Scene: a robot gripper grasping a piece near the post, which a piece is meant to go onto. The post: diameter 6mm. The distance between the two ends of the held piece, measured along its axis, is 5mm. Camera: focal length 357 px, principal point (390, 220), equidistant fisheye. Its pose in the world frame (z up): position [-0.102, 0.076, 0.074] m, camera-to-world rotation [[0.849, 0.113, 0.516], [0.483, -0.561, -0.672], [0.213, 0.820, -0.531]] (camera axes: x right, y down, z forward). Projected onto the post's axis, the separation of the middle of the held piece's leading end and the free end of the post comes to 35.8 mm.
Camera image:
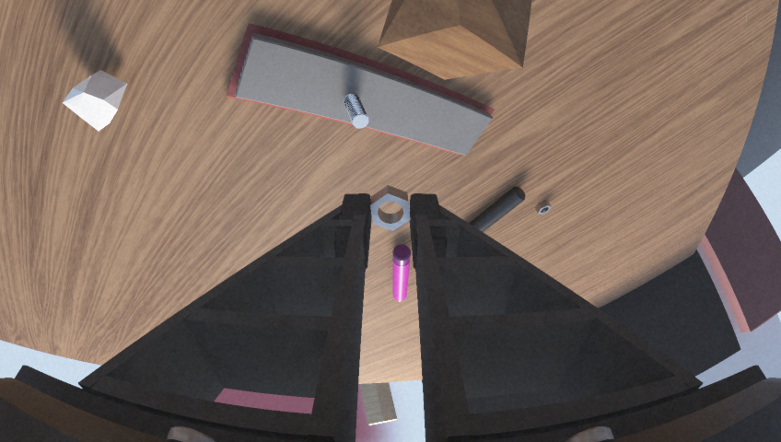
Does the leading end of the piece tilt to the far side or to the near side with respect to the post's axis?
far side
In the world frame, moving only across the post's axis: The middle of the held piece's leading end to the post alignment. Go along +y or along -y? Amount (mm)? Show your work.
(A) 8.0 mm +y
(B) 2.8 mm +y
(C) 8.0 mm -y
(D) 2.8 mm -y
Move right ≈ 1.0 mm, along [0.73, 0.67, -0.10]
Move to the far side ≈ -2.9 mm, along [0.68, -0.72, 0.10]
y: 1.0 × 0.67 + -2.9 × -0.72 = 2.8 mm
Answer: B
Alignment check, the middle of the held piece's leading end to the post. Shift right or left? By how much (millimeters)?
right, 1.0 mm
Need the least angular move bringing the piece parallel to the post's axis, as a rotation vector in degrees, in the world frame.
[9, 22, -3]
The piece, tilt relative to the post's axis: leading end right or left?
right
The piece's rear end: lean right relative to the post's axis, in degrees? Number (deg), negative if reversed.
-10
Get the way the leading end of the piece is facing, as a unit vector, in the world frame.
[0.38, -0.28, -0.88]
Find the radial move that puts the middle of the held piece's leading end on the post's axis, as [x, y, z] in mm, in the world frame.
[-1.2, 2.7, -0.4]
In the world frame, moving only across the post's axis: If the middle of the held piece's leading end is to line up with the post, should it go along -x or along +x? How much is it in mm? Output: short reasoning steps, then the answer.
Move right ≈ 1.0 mm, along [0.73, 0.67, -0.10]
Move to the far side ≈ -2.9 mm, along [0.68, -0.72, 0.10]
x: 1.0 × 0.73 + -2.9 × 0.68 = -1.2 mm
Answer: -x, 1.2 mm
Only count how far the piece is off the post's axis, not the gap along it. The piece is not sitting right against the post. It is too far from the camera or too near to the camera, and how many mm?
Too far from the camera, by 2.9 mm.
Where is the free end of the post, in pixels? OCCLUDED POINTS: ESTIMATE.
(360, 121)
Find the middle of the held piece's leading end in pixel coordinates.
(390, 203)
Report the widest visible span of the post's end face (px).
17 px
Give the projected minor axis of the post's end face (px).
14 px
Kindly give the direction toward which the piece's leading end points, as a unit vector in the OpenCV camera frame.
[0.00, -0.53, 0.85]
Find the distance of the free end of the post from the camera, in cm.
12.0 cm
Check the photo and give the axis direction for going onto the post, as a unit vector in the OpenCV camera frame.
[-0.28, -0.73, 0.62]
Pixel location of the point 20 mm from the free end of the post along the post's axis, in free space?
(375, 158)
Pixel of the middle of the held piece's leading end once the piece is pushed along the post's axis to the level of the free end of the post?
(360, 129)
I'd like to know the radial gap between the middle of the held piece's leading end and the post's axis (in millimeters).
3.0 mm
